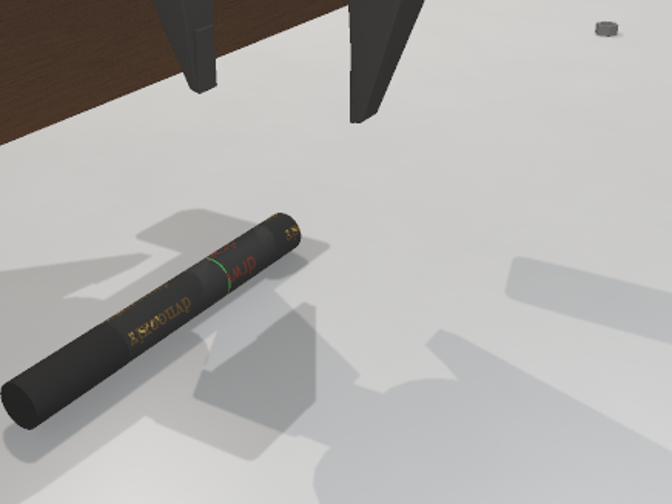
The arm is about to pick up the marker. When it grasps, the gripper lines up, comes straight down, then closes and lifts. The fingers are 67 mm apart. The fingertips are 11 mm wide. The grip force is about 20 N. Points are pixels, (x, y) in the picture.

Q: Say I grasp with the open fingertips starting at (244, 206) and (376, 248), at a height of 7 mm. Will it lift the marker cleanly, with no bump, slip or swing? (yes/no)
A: no
